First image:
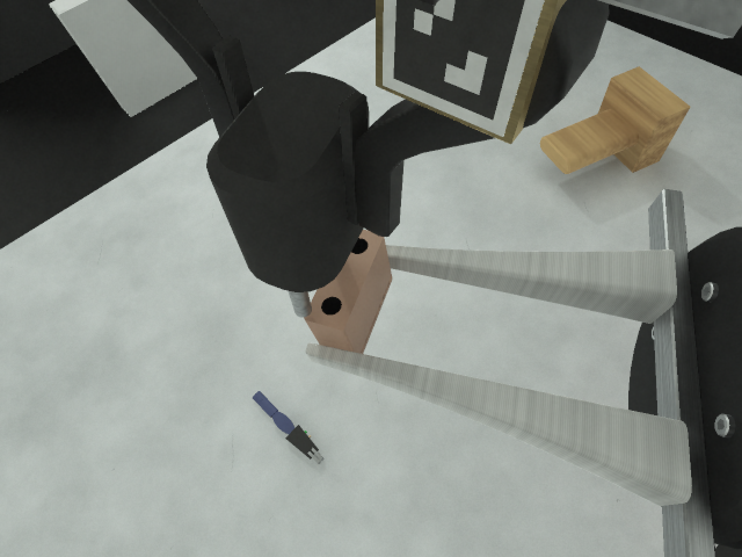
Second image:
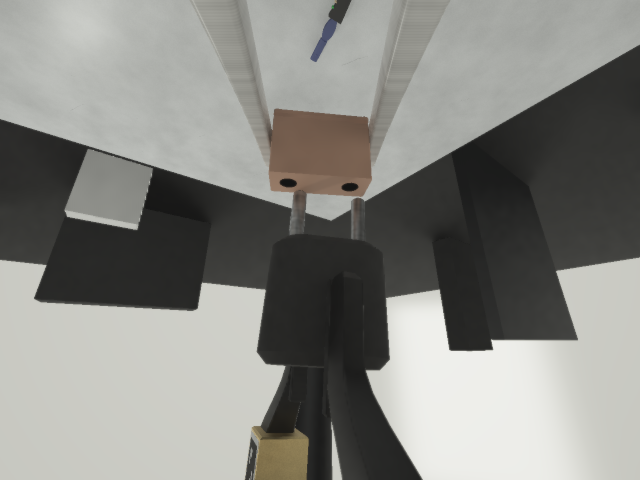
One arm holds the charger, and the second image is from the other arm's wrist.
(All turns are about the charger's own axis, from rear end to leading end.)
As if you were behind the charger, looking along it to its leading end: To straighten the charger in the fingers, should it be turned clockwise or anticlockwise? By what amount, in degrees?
clockwise, 12°
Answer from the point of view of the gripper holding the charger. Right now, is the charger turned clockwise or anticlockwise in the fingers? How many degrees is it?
anticlockwise, 12°
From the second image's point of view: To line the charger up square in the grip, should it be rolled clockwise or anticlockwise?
clockwise
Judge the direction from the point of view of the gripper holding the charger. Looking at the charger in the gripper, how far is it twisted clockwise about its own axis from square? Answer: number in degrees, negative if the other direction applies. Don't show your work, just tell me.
-12
